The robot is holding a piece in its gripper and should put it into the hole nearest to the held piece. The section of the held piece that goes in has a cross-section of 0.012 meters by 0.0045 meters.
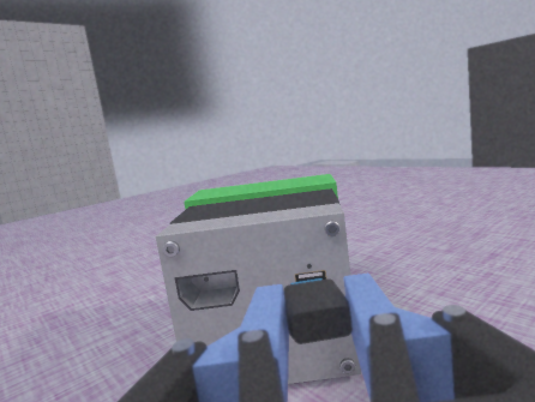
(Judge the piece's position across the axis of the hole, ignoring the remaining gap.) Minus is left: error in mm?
-1.8 mm
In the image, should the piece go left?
No
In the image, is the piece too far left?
Yes
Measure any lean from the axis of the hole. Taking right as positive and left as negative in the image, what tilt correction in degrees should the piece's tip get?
4°
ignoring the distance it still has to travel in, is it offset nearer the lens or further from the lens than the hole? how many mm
nearer the lens, 2.3 mm
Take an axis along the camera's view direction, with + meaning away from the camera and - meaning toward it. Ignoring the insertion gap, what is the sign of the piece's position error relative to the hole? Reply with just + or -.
-
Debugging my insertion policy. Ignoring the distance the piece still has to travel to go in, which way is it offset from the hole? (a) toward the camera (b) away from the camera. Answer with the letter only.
a
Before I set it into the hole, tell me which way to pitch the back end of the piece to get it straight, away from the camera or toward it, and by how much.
Away from the camera by 11°
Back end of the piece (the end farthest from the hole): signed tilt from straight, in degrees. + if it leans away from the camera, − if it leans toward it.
-11°
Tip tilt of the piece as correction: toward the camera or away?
As correction, the tip should be tilted 11° toward the camera.
